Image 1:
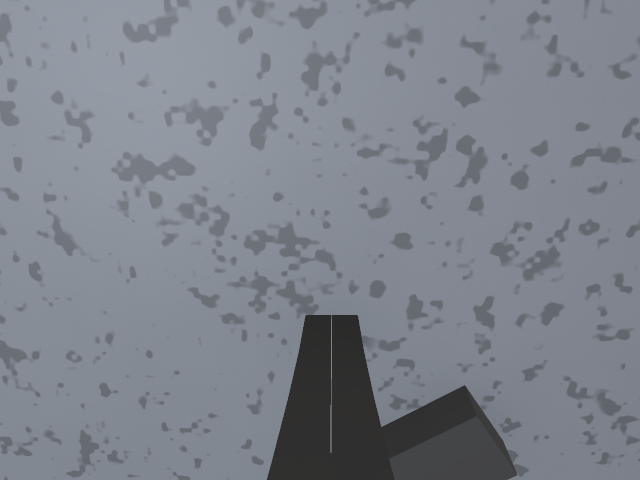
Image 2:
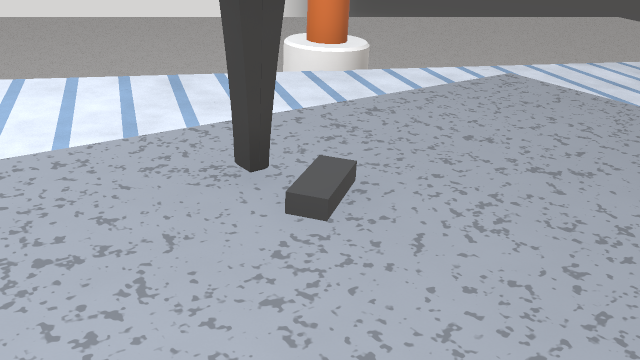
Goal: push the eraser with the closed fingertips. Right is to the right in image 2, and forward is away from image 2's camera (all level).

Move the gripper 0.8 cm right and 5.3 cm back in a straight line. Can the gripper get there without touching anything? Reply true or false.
true
